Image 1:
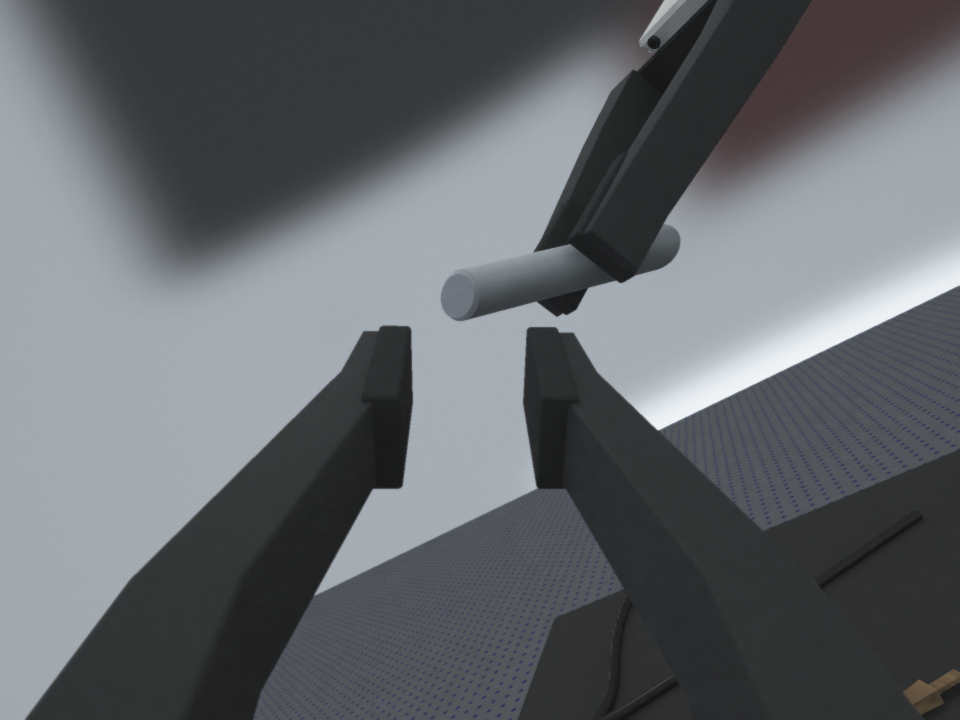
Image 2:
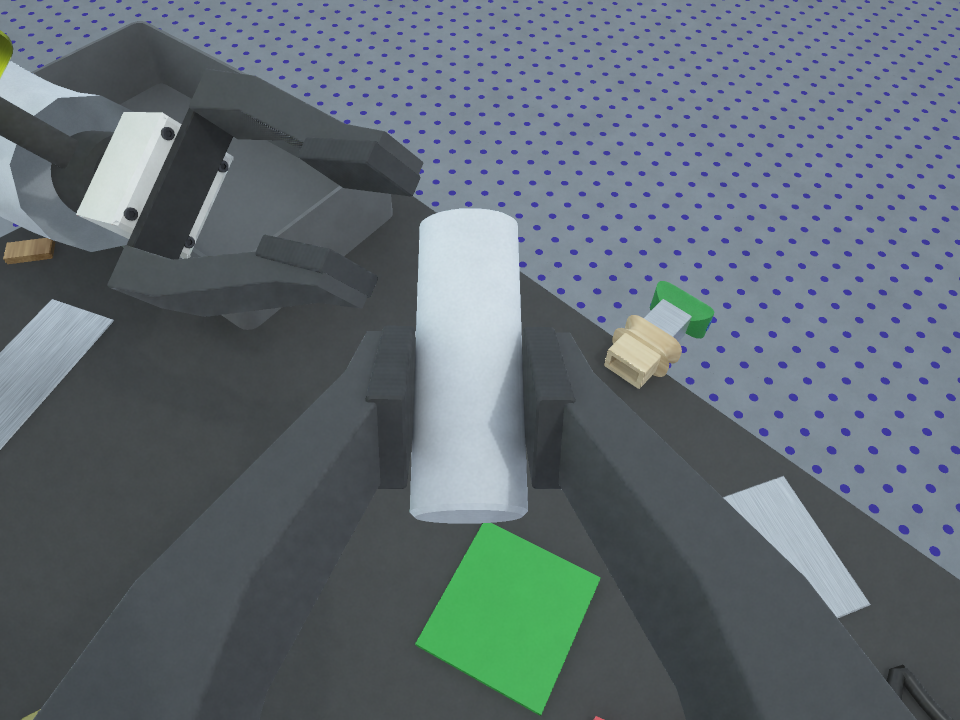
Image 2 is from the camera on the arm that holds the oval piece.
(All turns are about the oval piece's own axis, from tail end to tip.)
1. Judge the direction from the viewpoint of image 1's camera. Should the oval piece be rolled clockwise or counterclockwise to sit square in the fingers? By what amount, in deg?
Counterclockwise, 3.2°
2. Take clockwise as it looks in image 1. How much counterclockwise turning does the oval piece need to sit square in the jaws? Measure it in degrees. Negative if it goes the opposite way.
3.2
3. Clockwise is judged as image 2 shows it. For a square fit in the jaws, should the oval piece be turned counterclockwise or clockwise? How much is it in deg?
Clockwise, 3.2°
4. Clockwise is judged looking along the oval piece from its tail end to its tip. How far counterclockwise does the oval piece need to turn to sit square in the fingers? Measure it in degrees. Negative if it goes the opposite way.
-3.2
